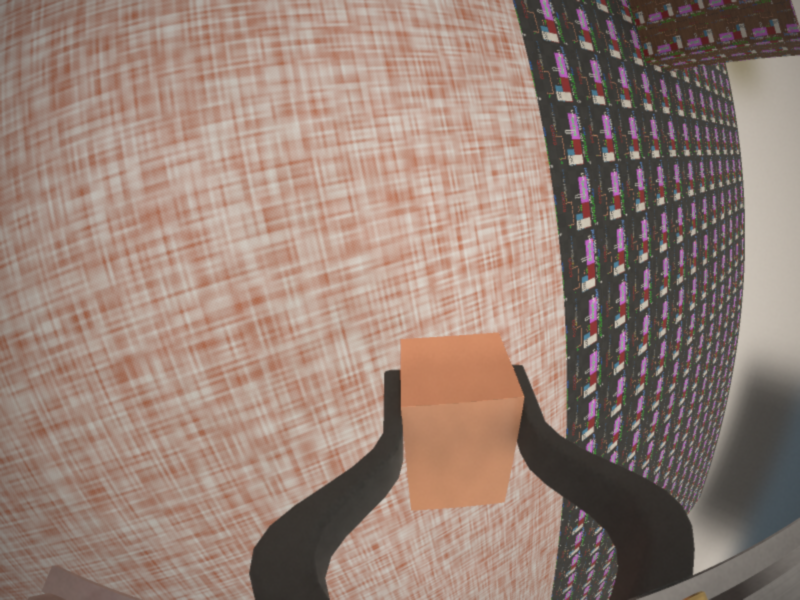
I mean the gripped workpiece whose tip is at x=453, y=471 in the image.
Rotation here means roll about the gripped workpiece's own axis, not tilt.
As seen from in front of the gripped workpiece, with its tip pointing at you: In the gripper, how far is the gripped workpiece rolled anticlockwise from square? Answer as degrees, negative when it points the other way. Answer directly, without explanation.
1
